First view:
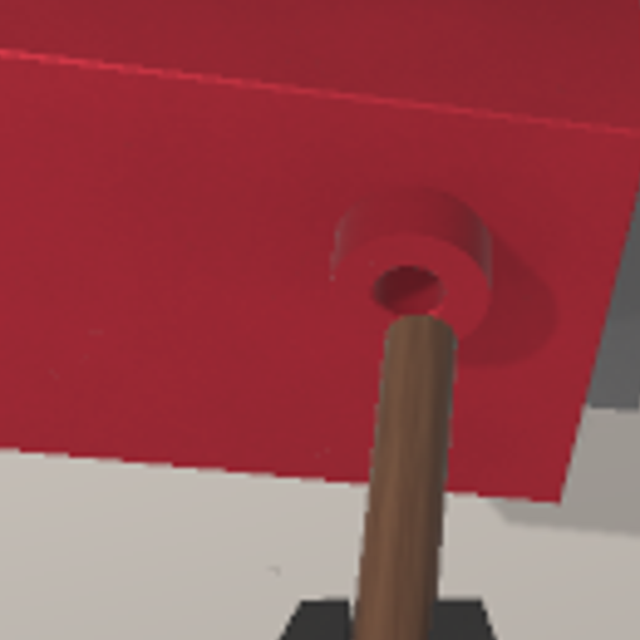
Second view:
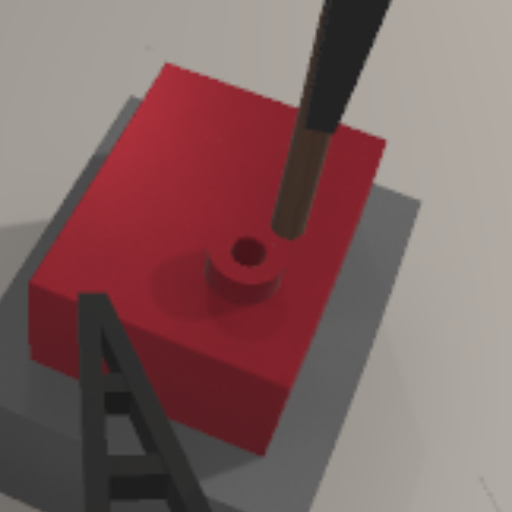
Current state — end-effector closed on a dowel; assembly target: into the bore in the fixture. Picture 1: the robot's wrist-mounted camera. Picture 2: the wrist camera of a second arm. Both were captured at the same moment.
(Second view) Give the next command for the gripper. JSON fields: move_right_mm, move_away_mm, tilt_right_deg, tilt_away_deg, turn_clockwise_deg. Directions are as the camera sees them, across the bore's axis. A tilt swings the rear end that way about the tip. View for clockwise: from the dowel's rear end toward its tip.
{"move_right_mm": -5.6, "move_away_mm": 1.6, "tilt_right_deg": 0, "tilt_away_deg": -2, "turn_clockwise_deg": 0}
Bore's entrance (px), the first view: (409, 294)
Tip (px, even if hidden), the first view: (421, 335)
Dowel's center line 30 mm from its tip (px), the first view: (394, 627)
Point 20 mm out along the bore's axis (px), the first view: (399, 461)
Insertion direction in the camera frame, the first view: [-0.03, -0.72, 0.70]
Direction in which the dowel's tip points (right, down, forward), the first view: [0.00, -0.72, 0.70]
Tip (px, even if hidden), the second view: (287, 228)
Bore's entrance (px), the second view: (248, 251)
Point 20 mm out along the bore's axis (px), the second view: (265, 177)
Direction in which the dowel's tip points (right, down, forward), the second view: [0.01, 0.67, 0.74]
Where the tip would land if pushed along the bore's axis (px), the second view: (276, 266)
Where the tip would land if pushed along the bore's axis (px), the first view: (426, 247)
